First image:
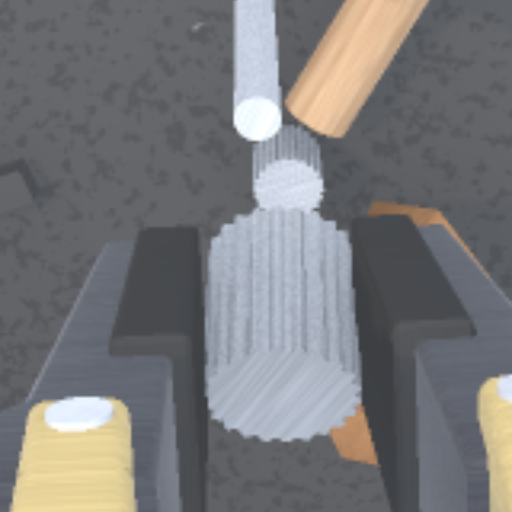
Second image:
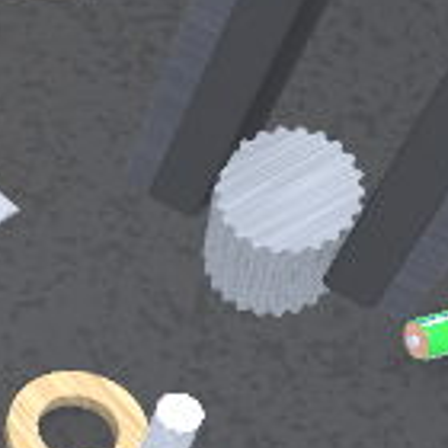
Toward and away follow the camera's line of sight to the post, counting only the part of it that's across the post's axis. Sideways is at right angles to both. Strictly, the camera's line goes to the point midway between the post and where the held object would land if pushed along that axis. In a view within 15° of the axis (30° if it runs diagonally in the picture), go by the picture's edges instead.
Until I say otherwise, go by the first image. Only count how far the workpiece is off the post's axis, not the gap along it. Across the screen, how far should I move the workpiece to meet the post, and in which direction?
2.4 mm to the left

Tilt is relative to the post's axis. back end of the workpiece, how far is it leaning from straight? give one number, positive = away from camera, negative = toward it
+18°

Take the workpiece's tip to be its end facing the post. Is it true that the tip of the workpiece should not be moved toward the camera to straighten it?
Yes
